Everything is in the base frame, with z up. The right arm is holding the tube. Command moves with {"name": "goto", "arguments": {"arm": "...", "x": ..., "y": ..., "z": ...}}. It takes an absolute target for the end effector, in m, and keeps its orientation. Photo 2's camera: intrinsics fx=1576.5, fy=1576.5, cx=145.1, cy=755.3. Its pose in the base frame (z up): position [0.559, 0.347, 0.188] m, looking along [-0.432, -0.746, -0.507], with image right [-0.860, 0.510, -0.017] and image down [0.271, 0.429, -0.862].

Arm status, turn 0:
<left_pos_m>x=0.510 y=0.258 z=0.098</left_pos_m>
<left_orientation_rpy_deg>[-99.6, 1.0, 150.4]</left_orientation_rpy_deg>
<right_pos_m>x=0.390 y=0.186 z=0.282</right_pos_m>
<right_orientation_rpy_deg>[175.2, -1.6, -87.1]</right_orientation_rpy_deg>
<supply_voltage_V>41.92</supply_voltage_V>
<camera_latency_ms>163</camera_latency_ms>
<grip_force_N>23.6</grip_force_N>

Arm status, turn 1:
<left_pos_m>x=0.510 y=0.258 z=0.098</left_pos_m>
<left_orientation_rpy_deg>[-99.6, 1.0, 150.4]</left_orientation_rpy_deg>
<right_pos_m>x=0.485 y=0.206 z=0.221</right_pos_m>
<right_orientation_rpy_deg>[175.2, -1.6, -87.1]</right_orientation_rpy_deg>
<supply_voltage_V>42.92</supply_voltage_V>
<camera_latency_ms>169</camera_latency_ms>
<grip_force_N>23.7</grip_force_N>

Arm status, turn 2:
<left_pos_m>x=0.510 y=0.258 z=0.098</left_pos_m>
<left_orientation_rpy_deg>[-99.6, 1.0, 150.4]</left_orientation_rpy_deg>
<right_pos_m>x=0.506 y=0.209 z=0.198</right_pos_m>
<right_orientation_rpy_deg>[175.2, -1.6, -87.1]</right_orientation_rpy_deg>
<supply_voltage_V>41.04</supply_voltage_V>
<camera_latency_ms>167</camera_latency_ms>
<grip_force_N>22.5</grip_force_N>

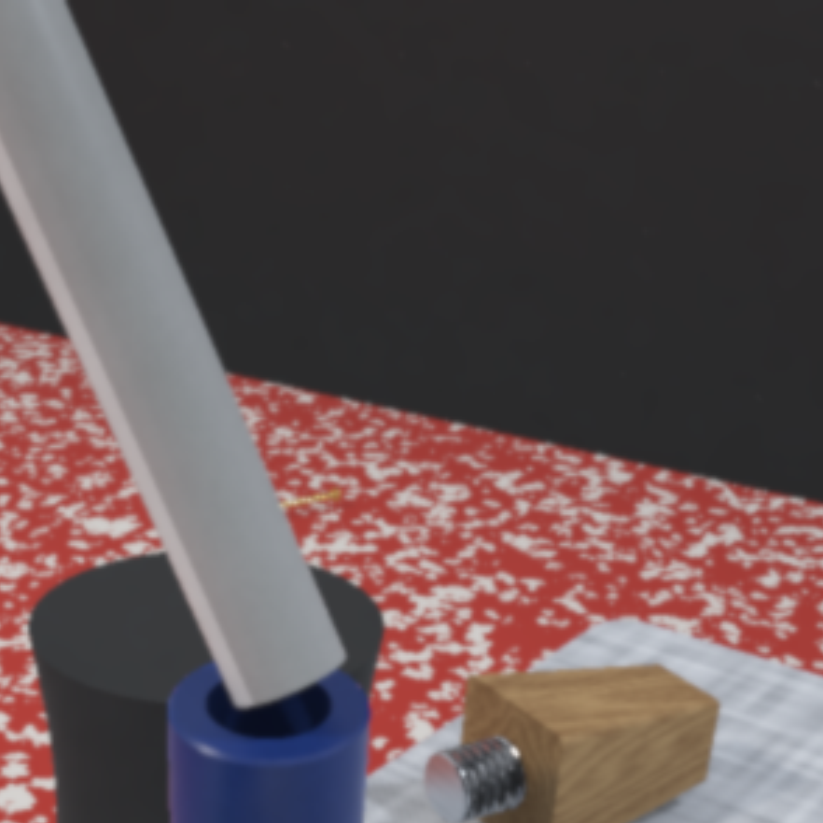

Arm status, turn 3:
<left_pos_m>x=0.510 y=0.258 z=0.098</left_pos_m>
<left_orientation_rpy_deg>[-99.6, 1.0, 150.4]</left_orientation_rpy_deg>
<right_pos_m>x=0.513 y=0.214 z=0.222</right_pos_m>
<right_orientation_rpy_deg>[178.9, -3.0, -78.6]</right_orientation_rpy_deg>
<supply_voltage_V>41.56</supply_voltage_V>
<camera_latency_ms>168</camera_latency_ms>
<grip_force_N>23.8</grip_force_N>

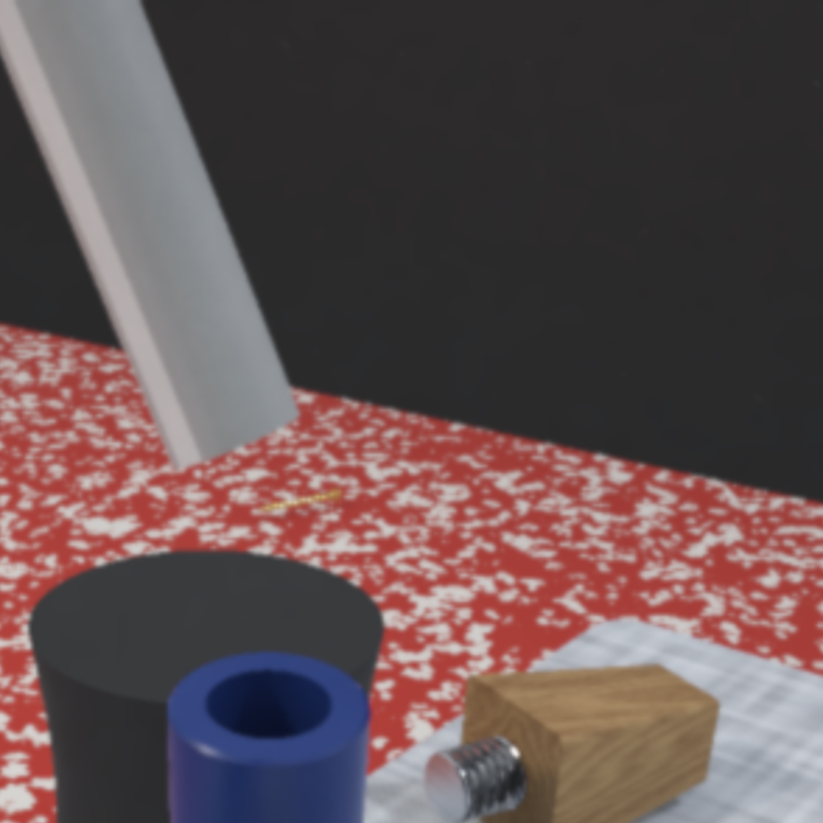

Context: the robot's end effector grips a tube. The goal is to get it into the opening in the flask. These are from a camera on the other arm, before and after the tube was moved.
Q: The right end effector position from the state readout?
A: x=0.513 y=0.214 z=0.222

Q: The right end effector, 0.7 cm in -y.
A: {"name": "goto", "arguments": {"arm": "right", "x": 0.513, "y": 0.207, "z": 0.222}}
